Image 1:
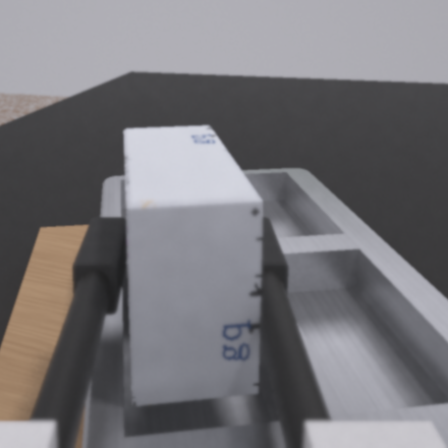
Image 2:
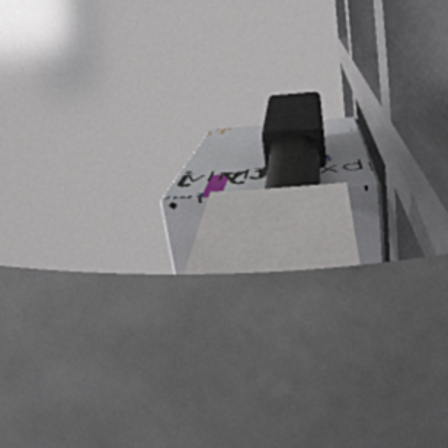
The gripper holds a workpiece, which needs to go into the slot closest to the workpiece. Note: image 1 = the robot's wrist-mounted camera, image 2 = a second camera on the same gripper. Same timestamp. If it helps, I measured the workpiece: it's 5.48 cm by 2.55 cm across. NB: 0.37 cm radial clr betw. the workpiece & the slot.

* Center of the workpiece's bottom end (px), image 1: [180, 318]
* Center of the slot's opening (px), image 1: [188, 324]
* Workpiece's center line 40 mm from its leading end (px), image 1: [178, 167]
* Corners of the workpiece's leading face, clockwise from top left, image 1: [130, 266], [208, 261], [253, 394], [136, 405]
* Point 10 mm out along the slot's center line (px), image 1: [188, 287]
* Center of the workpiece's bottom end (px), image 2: [369, 192]
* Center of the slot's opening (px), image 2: [371, 189]
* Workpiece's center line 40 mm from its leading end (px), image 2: [207, 205]
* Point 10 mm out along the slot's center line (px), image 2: [329, 193]
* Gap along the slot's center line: 0.2 mm
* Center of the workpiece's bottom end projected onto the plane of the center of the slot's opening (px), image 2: [370, 192]
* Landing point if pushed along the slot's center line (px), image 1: [180, 318]
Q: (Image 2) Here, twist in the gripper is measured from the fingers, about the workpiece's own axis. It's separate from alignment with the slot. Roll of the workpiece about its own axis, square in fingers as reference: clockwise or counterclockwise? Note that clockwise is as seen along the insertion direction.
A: Counterclockwise
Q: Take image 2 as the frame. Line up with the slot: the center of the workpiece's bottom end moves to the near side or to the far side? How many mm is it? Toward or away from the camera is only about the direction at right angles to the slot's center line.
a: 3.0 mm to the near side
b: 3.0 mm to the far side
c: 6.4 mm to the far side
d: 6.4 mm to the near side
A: a
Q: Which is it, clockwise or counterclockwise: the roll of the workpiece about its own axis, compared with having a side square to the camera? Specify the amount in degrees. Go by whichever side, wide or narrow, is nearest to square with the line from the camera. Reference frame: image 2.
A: Clockwise, 22°
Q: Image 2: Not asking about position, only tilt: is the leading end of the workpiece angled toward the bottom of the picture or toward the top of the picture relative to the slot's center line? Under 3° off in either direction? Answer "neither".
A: neither
